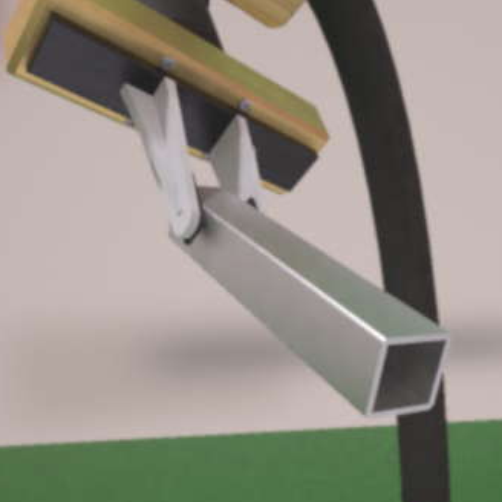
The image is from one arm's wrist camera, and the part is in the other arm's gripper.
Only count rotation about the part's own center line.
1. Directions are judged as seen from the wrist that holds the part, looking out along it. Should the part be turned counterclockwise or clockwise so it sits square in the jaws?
counterclockwise

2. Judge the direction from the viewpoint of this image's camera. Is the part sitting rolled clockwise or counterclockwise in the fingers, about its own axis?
counterclockwise

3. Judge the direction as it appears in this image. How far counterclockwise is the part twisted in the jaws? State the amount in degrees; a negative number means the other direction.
18
